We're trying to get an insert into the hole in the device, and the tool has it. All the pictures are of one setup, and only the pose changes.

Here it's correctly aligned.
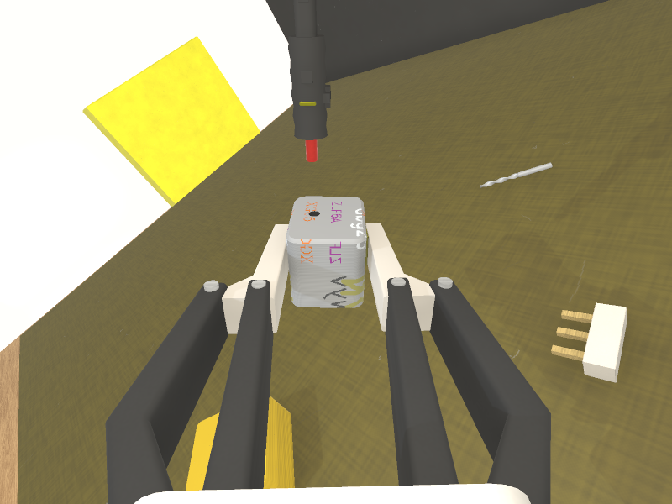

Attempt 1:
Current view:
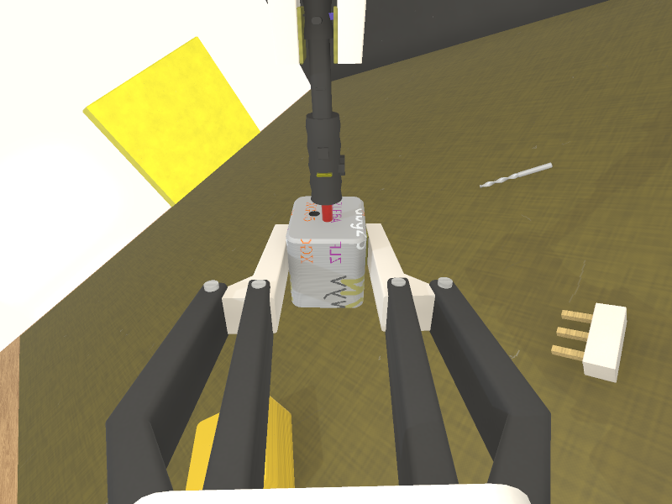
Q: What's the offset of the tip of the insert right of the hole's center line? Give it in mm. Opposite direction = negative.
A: 5.4
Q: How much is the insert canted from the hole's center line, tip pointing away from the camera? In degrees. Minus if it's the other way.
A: 0
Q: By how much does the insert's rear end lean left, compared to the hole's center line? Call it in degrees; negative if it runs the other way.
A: 1
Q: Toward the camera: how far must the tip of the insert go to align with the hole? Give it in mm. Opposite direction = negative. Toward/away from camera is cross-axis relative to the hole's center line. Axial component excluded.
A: -5.6
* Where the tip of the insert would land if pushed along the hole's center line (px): [327, 219]
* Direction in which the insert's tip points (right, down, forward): [0.03, 0.82, 0.56]

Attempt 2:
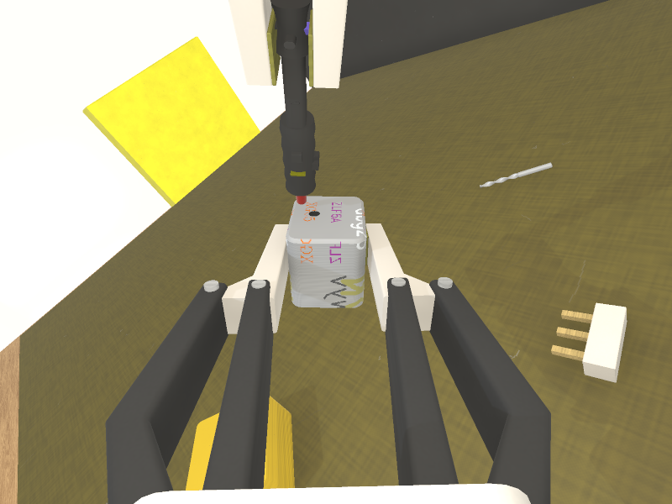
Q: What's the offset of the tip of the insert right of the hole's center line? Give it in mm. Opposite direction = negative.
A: -5.2
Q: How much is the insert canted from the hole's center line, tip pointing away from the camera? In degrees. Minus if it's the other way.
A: 22
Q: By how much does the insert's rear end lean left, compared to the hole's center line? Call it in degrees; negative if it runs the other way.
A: -1
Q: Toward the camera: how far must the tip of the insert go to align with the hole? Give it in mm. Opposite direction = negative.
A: 6.4
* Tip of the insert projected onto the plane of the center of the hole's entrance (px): [301, 207]
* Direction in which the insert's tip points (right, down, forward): [-0.04, 0.56, 0.83]

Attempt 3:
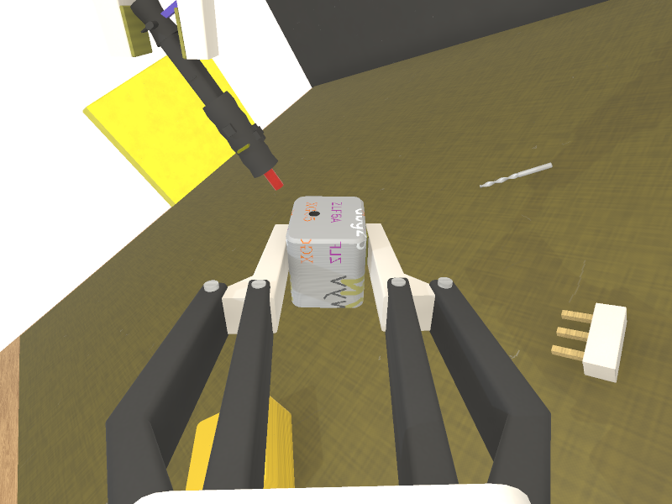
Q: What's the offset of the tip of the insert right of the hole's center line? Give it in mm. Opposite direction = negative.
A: -14.0
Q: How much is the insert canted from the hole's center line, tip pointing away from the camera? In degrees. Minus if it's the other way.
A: -5
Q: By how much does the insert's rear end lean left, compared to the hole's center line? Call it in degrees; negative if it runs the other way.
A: 30
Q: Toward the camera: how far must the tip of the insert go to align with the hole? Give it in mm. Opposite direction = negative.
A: 10.6
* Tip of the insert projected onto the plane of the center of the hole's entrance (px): [281, 204]
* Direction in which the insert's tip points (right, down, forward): [0.51, 0.71, 0.48]

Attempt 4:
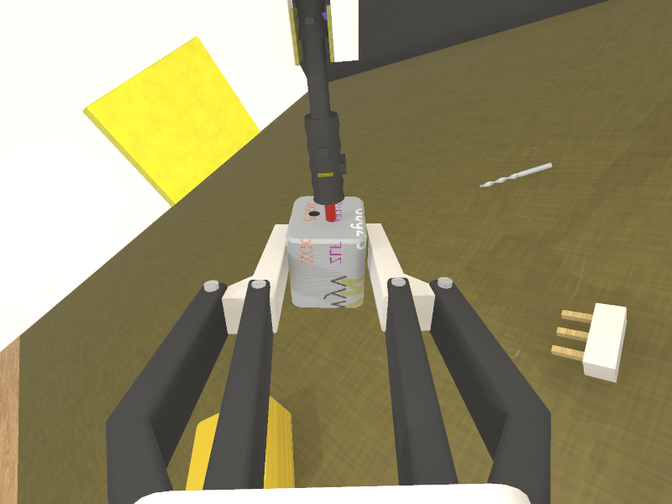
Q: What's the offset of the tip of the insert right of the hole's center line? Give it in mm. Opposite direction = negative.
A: 6.9
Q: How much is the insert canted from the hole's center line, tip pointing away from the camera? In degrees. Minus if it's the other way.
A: 0
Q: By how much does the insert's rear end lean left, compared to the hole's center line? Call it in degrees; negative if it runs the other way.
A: 4
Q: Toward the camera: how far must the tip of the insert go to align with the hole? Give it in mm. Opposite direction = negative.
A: -5.6
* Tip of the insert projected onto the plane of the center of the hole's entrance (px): [331, 219]
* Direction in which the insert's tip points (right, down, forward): [0.08, 0.82, 0.56]

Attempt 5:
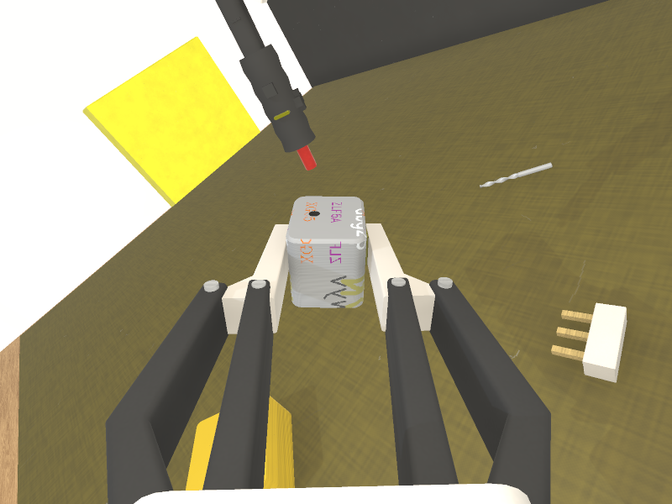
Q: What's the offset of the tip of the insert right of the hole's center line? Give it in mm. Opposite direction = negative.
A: -0.2
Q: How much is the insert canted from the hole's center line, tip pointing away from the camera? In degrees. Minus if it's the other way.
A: -2
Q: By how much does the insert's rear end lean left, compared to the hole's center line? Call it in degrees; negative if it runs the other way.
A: 23
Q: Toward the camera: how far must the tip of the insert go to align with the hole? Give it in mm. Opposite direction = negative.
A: -5.8
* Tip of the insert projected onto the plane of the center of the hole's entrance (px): [314, 220]
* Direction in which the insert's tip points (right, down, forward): [0.40, 0.76, 0.51]

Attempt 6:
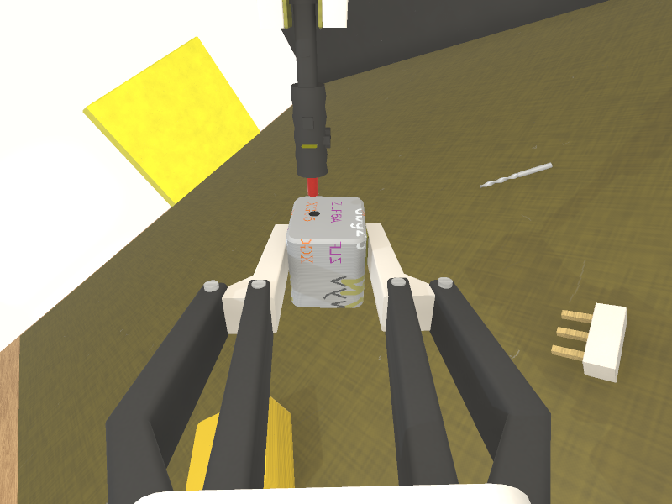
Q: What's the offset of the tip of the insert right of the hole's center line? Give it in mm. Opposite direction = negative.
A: -0.1
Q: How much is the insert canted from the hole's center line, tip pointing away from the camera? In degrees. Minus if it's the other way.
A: 0
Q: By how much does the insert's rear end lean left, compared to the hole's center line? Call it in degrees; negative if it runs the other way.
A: 0
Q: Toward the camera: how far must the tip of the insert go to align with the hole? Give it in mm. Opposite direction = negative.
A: 0.1
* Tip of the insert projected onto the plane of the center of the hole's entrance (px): [314, 213]
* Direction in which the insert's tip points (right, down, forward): [0.01, 0.83, 0.56]

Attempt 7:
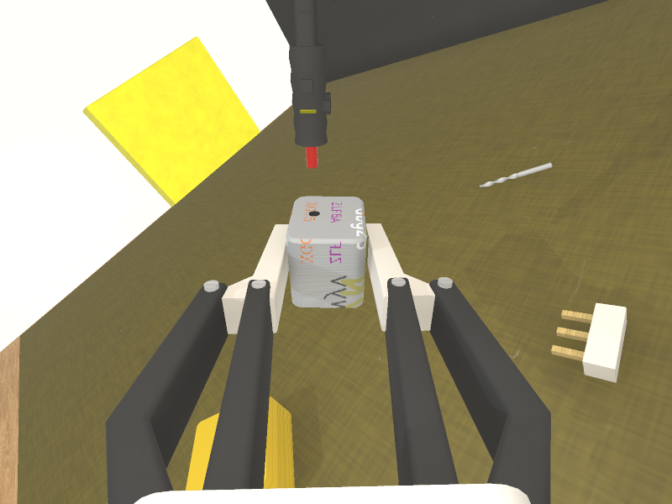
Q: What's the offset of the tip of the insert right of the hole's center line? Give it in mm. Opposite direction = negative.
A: 0.0
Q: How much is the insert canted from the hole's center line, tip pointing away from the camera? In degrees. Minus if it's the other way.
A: 0
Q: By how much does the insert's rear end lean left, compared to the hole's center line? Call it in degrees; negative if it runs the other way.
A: 0
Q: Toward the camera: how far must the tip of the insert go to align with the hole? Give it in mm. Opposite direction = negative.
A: 0.1
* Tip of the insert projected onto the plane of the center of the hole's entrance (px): [314, 213]
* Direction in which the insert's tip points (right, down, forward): [0.01, 0.82, 0.57]
